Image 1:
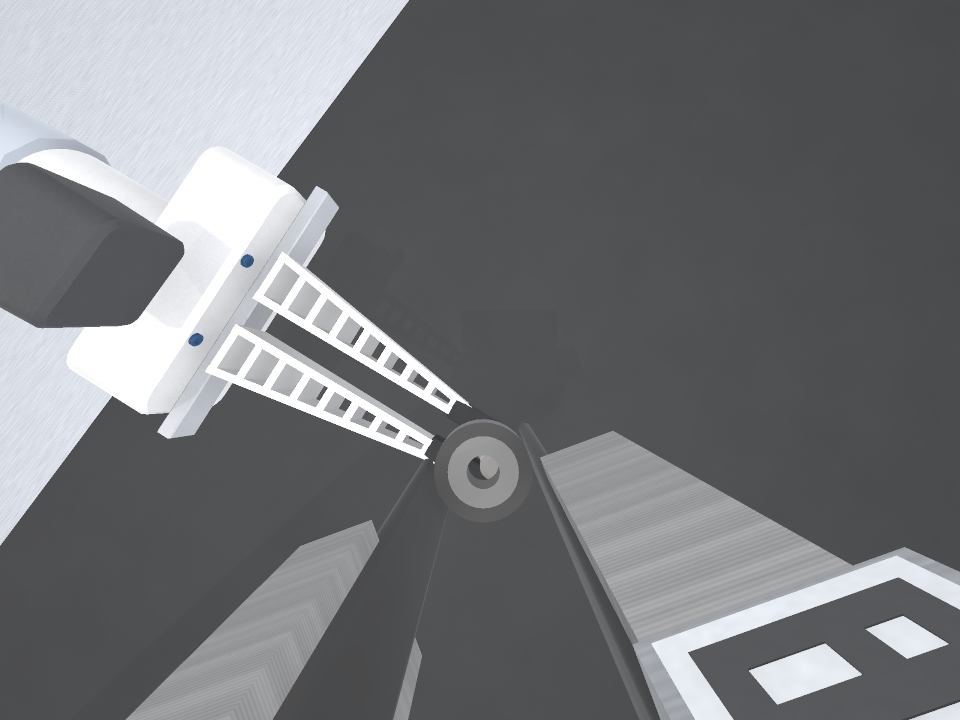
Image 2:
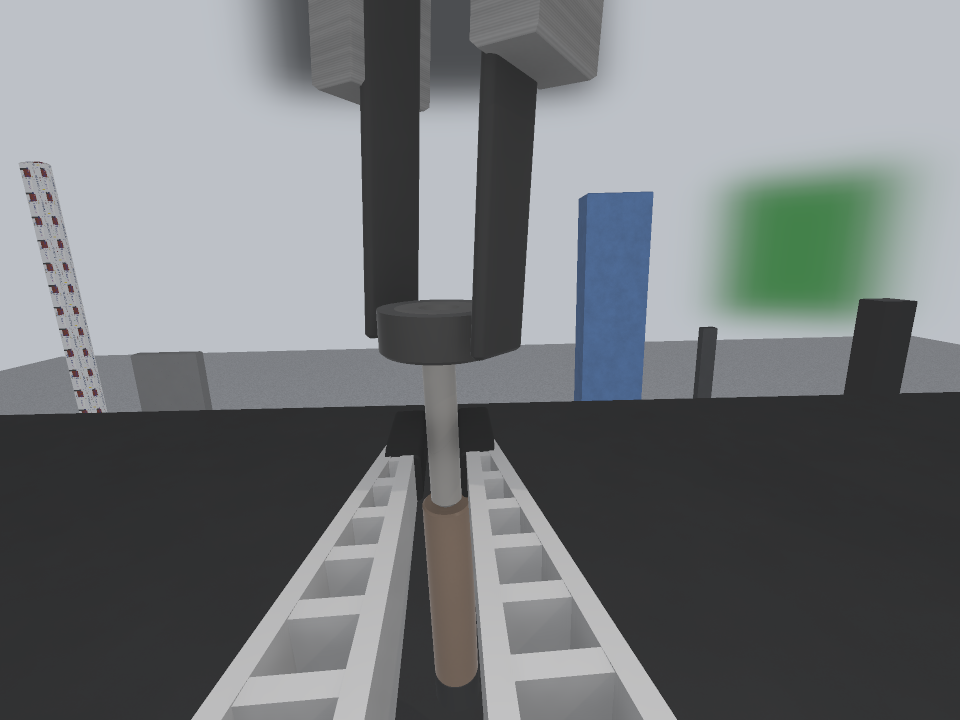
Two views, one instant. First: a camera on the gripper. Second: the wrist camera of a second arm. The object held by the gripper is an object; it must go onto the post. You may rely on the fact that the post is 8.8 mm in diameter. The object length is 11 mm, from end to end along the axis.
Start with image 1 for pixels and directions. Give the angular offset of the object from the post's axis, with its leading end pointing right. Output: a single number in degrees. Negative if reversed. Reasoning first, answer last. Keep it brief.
Leading end at (483, 464)
10 mm back along its center line: (483, 471)
If it were straight, that would be at (482, 470)
The difference has a component of 0.3 px right
At about 3.25 px/mm, that's 0.3 / 3.25 = 0.1 mm
Its tail end leans asin(0.1 / 10) = 1° that way, so its leading end points left
Final answer: -1

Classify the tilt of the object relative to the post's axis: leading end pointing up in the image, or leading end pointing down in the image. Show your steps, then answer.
Leading end at (483, 464)
10 mm back along its center line: (483, 471)
If it were straight, that would be at (482, 470)
The difference has a component of 1.1 px down in the image
At about 3.32 px/mm, that's 1.1 / 3.32 = 0.3 mm
Its tail end leans asin(0.3 / 10) = 2° that way, so its leading end points up in the image
Final answer: Up

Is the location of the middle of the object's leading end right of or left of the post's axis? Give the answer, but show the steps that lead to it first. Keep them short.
Leading end at (483, 464), post at (492, 467)
Gap along the axis ≈ 0.6 mm
Pushed straight on, it lands at (483, 464)
Its miss has a component of 9.6 px left
Scale that way ≈ 2.99 px/mm
Offset = 9.6 / 2.99 = 3.2 mm
Final answer: Left

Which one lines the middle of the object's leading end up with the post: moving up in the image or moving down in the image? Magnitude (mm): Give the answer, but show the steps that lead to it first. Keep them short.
Leading end at (483, 464), post at (492, 467)
Gap along the axis ≈ 0.6 mm
Pushed straight on, it lands at (483, 464)
Its miss has a component of 3.3 px up in the image
Scale that way ≈ 3.05 px/mm
Offset = 3.3 / 3.05 = 1.1 mm
Final answer: Down, 1.1 mm
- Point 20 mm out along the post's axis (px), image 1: (493, 480)
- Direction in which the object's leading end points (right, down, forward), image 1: [0.01, 0.05, 1.00]
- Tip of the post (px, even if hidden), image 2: (437, 349)
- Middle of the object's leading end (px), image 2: (440, 350)
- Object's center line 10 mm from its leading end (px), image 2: (438, 310)
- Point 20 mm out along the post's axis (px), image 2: (433, 271)
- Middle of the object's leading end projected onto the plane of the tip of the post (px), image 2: (440, 352)
